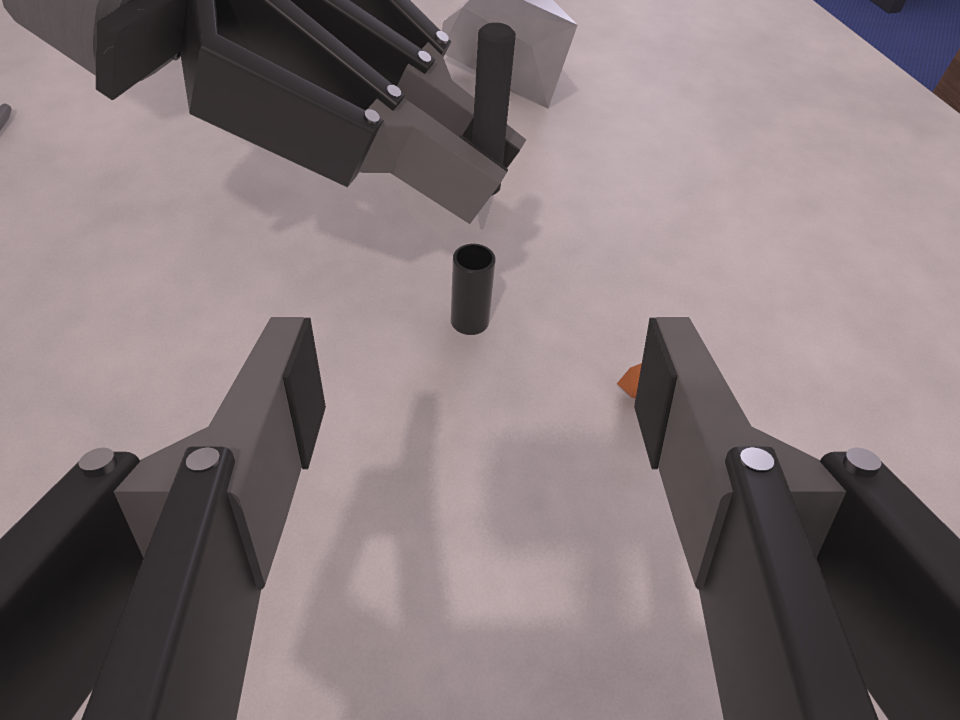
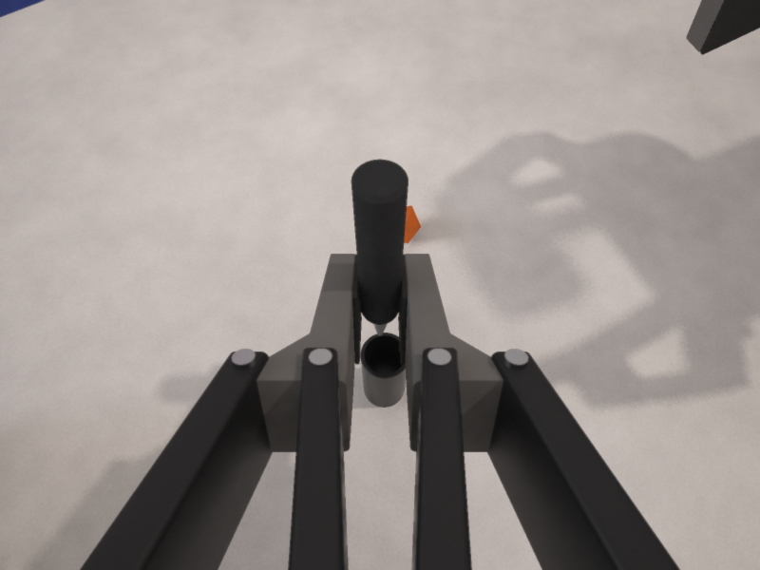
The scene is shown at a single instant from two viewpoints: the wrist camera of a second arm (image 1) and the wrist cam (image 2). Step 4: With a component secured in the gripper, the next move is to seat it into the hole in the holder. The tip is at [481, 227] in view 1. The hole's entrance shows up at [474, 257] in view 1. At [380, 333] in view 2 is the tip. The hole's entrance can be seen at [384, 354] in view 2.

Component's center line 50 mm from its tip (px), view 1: [491, 104]
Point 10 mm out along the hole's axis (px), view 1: [475, 237]
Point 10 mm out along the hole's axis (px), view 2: [385, 343]
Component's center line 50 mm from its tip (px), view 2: [379, 246]
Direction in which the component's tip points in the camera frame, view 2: [0.00, 0.48, 0.88]
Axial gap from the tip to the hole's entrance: 14.0 mm
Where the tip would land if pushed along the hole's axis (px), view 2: [380, 350]
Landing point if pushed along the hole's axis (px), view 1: [479, 256]
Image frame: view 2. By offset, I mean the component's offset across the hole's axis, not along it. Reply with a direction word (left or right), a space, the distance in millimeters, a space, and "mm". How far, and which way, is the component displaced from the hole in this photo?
left 1.6 mm
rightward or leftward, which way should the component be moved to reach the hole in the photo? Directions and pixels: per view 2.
rightward
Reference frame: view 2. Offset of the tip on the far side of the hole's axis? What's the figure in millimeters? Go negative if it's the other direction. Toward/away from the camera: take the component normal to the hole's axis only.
1.6
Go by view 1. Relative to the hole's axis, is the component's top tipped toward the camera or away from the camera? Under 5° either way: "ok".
ok
